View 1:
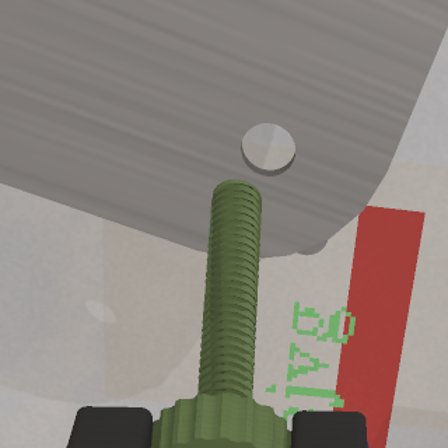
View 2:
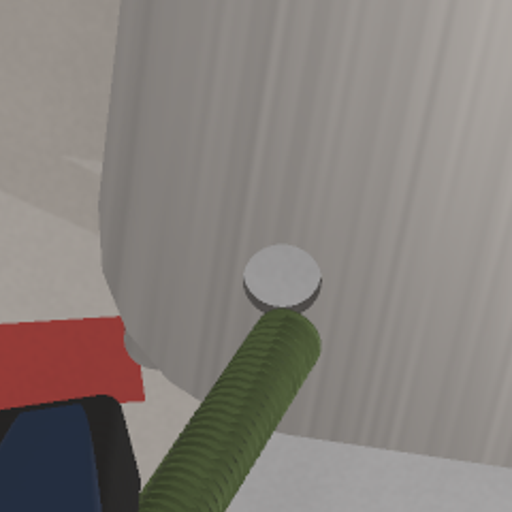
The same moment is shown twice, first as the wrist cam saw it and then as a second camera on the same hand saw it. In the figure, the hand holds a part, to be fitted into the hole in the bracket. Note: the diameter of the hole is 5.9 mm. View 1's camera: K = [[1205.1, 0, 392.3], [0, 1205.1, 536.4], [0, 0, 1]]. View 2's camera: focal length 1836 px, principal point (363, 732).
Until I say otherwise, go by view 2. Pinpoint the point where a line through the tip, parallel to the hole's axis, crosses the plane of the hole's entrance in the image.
(287, 249)

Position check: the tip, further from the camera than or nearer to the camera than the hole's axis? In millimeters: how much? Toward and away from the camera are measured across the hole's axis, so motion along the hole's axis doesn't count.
2.6 mm nearer

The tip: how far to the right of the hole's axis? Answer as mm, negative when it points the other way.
+0.4

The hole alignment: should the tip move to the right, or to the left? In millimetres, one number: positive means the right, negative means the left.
-0.4

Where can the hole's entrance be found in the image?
(282, 281)

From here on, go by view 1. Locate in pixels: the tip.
(237, 196)

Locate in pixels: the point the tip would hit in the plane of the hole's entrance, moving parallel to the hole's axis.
(245, 142)

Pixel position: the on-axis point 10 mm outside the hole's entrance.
(264, 188)

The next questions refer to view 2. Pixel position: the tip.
(288, 339)

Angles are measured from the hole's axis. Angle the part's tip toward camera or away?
away

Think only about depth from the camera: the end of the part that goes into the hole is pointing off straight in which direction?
Toward the camera

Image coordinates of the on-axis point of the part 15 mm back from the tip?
(211, 459)

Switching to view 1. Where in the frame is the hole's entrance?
(268, 150)

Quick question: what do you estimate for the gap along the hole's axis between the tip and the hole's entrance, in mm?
14.0

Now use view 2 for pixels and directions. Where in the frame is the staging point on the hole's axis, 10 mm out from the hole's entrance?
(283, 344)

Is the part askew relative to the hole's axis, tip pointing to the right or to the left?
right

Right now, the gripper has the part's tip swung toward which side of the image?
Right

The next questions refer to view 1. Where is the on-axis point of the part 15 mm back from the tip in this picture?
(230, 312)

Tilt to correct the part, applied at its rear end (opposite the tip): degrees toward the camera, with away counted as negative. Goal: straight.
19°

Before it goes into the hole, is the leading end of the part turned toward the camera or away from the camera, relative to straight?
toward
